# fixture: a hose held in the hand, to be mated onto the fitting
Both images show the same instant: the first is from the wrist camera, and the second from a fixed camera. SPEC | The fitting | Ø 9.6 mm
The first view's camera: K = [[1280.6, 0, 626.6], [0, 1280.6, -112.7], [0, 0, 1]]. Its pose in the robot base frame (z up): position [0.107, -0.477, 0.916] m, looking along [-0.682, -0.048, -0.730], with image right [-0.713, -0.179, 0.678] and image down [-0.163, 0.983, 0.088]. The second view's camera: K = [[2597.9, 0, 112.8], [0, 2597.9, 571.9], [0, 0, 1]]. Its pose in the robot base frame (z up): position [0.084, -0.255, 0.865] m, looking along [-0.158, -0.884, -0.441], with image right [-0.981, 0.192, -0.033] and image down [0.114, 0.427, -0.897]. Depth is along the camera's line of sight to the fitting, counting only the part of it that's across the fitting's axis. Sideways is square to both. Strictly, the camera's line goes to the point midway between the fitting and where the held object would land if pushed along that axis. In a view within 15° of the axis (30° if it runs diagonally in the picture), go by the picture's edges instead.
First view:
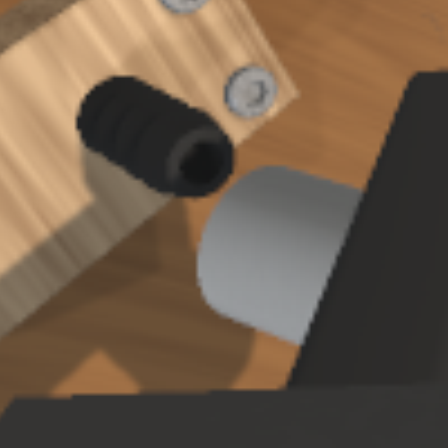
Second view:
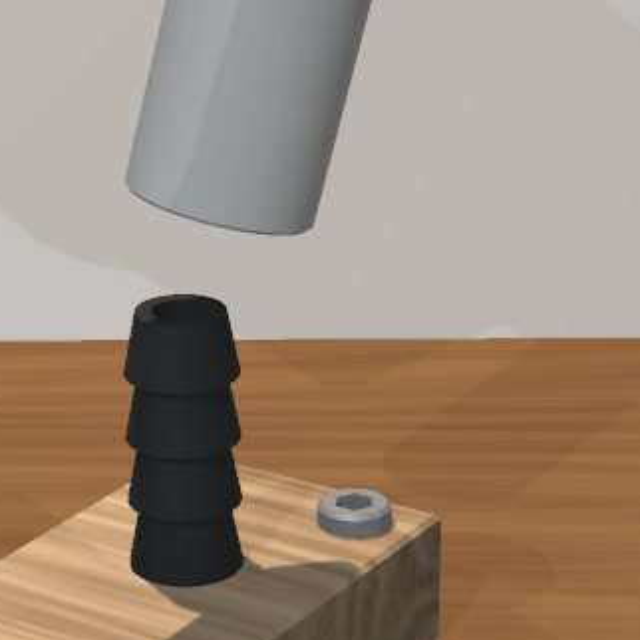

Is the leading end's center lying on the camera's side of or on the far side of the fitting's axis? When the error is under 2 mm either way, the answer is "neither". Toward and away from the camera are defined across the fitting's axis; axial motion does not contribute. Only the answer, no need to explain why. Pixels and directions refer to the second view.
camera's side
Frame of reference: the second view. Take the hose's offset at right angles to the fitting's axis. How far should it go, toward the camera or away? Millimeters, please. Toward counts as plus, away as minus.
-4.6 mm
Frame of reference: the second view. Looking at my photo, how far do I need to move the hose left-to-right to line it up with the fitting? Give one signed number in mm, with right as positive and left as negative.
-3.1 mm
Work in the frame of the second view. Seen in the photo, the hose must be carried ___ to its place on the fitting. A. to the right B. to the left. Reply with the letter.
B
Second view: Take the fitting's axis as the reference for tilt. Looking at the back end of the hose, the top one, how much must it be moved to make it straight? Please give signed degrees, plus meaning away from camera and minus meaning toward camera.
-5°
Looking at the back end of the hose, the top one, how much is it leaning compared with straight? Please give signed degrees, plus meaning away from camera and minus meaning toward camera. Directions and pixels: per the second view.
+5°
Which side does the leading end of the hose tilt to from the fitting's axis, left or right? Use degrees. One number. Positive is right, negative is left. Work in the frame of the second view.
-14
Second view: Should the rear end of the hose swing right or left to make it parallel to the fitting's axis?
left
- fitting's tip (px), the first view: (202, 162)
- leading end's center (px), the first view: (256, 240)
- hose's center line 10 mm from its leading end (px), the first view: (329, 265)
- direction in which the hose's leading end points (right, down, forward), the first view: [-0.85, -0.10, 0.52]
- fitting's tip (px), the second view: (180, 310)
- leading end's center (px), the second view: (218, 205)
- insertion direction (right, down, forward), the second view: [0.03, 0.90, 0.44]
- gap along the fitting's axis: 10.2 mm
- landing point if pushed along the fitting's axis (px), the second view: (220, 329)
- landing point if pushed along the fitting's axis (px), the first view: (211, 211)
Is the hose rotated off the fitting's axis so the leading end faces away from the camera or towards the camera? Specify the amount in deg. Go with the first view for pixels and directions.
13° towards
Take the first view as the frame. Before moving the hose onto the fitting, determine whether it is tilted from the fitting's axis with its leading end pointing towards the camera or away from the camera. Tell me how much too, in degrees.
13° towards
